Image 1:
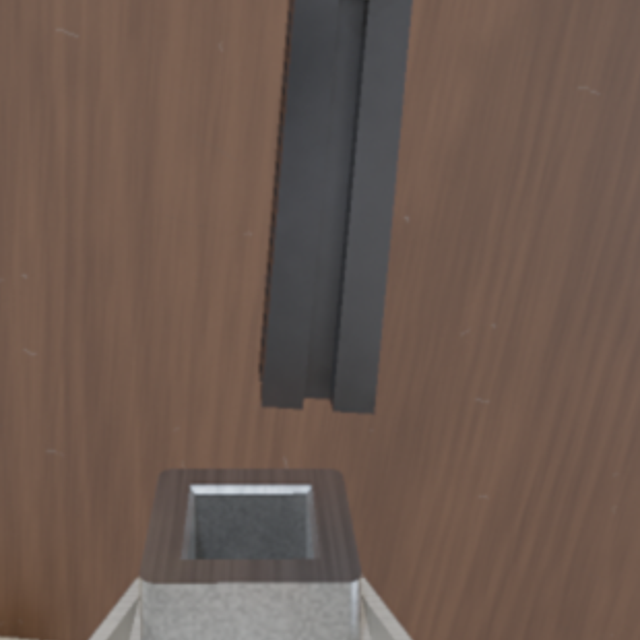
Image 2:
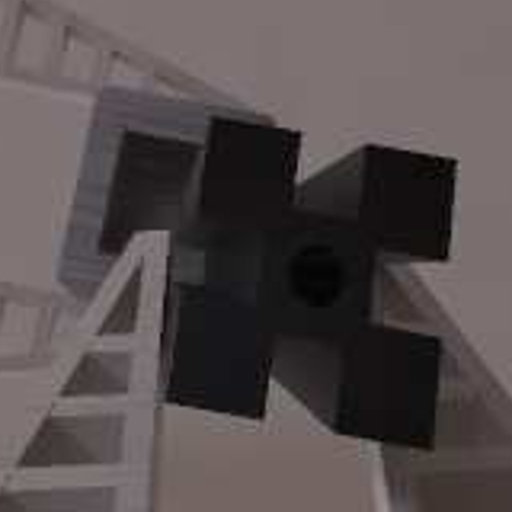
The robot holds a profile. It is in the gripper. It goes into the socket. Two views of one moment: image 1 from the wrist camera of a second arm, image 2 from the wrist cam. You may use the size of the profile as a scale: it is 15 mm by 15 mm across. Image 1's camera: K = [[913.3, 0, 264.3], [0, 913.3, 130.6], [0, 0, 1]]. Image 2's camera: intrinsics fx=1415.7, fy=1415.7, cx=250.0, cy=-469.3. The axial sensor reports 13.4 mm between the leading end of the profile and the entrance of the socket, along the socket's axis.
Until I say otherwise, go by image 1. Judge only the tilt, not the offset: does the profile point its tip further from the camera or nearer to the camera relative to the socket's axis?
nearer

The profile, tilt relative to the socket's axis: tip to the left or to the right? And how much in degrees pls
left, 4.2 degrees

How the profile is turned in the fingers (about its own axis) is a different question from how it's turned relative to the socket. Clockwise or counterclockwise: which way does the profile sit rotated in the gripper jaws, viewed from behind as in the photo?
Clockwise

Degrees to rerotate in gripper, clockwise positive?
-11.4°

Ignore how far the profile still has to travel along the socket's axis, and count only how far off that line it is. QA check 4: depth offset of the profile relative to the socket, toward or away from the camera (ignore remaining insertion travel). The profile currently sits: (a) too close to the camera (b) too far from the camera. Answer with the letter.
b

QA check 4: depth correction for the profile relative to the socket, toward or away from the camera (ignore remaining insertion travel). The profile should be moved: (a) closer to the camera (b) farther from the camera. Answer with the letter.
a
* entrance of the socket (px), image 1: (250, 519)
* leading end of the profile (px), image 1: (313, 390)
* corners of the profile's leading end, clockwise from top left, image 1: (258, 368), (358, 375), (374, 414), (261, 407)
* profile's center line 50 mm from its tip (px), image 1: (344, 31)
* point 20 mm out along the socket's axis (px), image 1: (251, 374)
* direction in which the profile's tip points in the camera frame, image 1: [-0.08, 0.99, 0.08]
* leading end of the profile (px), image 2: (229, 273)
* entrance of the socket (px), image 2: (170, 199)
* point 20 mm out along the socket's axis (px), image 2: (164, 177)
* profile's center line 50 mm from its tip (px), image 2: (253, 273)
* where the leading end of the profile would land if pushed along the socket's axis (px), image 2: (229, 282)
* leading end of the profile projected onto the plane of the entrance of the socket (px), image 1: (311, 479)
